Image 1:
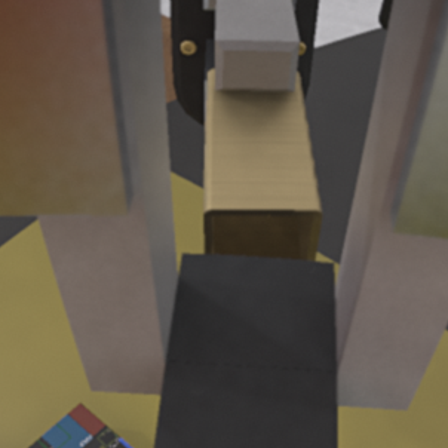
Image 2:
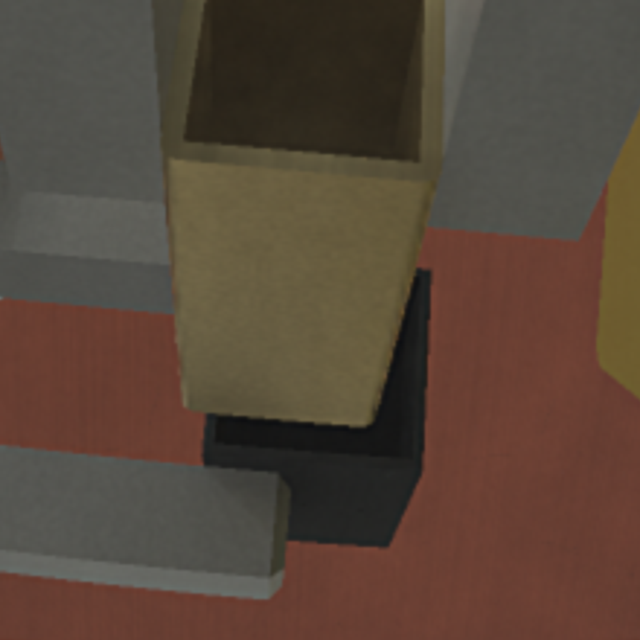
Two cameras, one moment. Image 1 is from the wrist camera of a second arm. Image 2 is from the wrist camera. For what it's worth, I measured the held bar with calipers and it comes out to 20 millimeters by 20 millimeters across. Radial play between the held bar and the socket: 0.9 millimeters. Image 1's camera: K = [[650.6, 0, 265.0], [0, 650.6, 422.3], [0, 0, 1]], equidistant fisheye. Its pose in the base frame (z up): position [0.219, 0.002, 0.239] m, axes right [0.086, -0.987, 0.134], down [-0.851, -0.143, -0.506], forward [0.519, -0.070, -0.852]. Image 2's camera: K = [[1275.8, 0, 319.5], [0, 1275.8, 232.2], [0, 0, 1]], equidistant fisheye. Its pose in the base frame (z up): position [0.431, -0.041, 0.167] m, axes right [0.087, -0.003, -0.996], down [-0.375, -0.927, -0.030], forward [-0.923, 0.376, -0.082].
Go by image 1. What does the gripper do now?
Tilt the held bar's tail end 5° to the right, pivoting on its tip. Move the held bar 4.0 mm away from the viewer. Then guide it straight in.
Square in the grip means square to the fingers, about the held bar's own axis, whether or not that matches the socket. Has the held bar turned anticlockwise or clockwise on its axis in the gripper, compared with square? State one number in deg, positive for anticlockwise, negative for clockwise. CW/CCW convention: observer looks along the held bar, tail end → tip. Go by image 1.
0
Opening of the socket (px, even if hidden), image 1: [255, 302]
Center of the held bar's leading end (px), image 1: [260, 250]
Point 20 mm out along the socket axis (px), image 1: [260, 222]
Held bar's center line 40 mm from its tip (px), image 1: [253, 122]
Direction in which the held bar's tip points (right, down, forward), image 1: [0.05, 0.87, -0.48]
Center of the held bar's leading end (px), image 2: [285, 331]
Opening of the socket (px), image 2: [320, 358]
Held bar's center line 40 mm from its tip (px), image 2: [305, 110]
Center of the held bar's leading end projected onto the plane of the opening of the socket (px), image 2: [284, 358]
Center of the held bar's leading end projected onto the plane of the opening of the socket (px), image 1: [258, 288]
